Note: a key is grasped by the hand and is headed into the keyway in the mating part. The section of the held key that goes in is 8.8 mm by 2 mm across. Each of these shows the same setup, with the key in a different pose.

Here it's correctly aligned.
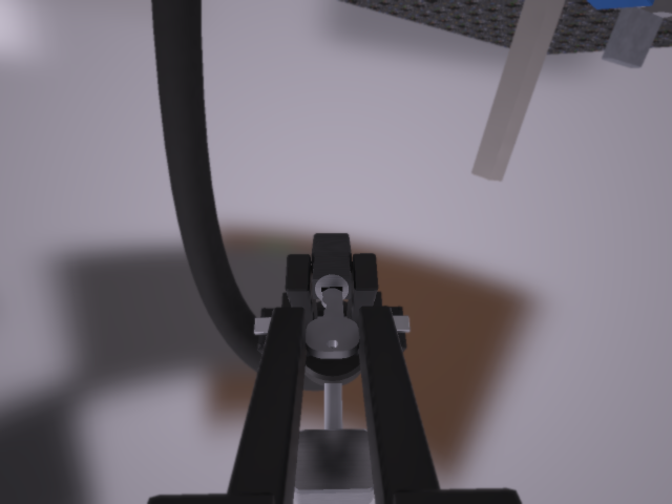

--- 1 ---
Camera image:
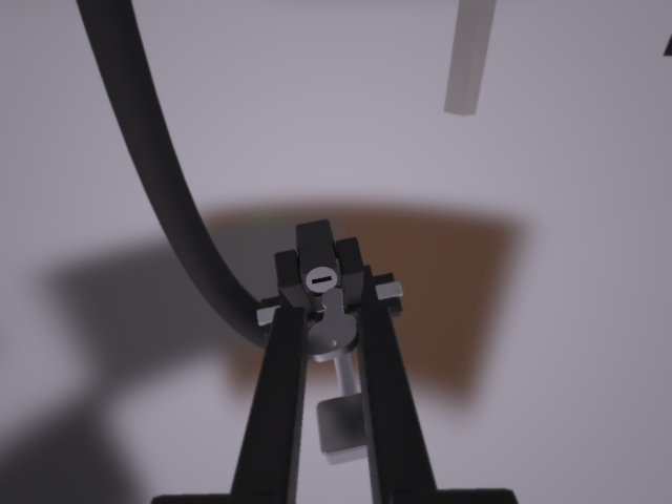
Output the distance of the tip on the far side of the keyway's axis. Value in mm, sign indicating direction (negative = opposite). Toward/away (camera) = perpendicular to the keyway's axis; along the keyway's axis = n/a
-2
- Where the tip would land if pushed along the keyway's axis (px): (329, 274)

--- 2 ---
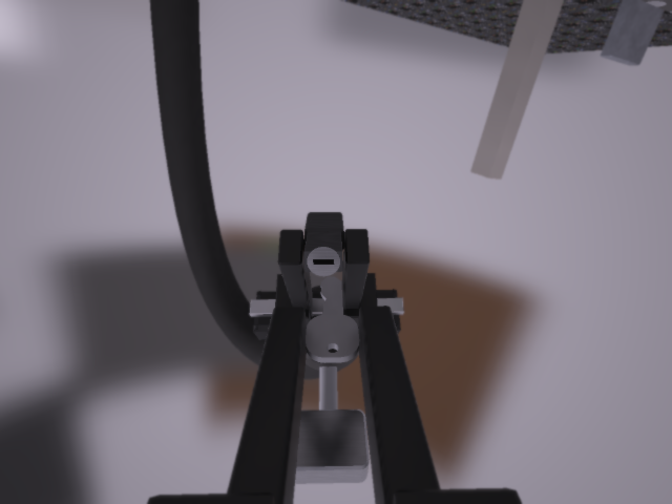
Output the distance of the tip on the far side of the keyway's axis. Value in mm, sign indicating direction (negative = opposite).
4
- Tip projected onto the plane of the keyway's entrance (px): (330, 269)

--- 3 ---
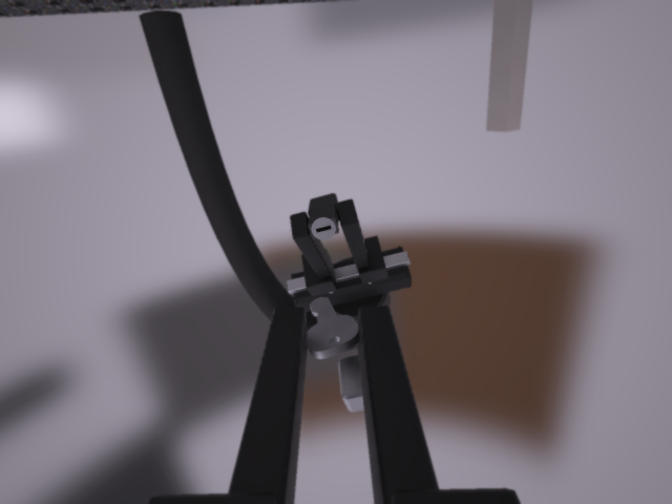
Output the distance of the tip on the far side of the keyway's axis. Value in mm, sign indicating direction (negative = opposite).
7
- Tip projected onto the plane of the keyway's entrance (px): (321, 239)
